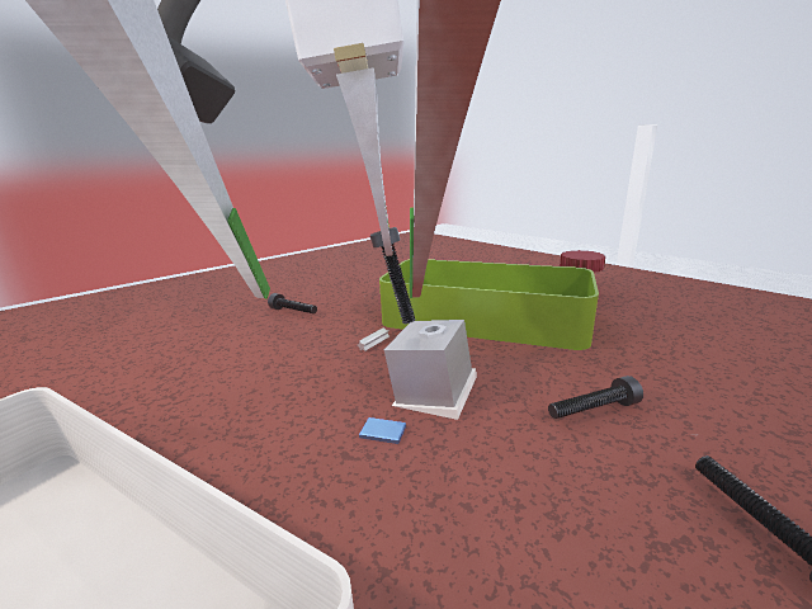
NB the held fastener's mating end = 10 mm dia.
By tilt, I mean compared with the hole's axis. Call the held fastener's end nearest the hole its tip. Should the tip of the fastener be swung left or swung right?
It should be swung left.

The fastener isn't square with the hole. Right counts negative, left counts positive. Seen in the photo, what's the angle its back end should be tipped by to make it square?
-4.7°

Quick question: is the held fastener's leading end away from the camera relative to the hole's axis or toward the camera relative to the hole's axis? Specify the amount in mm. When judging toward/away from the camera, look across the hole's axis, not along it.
Can't tell exactly from this view: probably between 8 mm toward and 3 mm away. I'd look again from closer, or from another side.

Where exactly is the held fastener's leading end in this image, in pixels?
(409,321)

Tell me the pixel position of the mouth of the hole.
(432,329)

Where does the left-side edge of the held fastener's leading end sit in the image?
(402,323)

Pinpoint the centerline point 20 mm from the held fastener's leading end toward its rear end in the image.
(401,294)

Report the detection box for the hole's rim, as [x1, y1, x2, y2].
[424, 326, 439, 332]

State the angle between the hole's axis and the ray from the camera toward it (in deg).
68.7°

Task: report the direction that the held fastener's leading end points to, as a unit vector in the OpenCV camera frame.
[0.27, 0.93, 0.24]

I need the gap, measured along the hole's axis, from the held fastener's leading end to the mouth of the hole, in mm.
9 mm

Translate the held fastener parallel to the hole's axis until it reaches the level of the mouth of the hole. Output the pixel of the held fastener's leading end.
(411,333)

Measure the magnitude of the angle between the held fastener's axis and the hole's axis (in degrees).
5.5°
